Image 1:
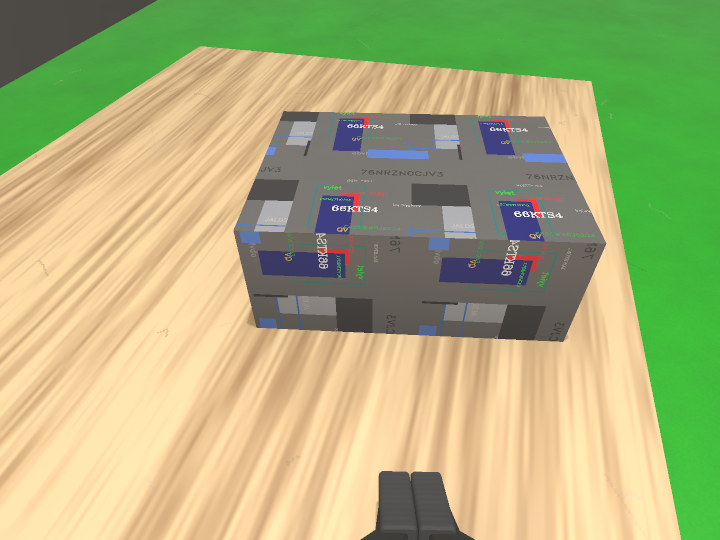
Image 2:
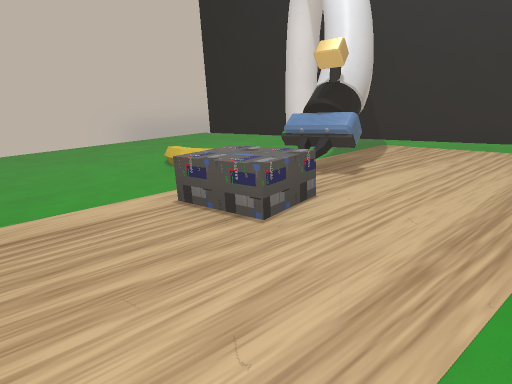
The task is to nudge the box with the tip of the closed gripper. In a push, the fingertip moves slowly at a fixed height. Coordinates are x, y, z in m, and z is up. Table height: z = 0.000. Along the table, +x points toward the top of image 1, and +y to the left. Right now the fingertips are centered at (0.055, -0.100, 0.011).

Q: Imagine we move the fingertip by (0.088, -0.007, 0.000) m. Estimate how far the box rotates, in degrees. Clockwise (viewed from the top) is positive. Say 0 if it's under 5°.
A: 0

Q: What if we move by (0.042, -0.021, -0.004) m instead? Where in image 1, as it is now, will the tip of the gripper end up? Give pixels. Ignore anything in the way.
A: (466, 362)

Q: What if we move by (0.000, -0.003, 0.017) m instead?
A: (429, 462)
